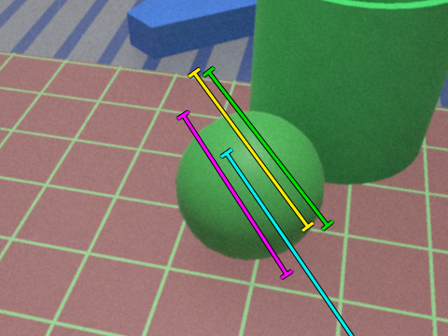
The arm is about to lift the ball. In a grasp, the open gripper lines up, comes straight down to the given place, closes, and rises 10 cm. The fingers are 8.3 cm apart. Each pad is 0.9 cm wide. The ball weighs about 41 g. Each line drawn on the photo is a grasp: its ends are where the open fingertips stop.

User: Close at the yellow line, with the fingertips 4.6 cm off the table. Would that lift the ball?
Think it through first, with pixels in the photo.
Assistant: Open fingertips: [194, 72] and [307, 226]
Way in: clear.
The fingers overlap it by 0.5 cm from their tips.
They meet a corner or a slope.
That's too steep for friction to hold.
Answer: No.
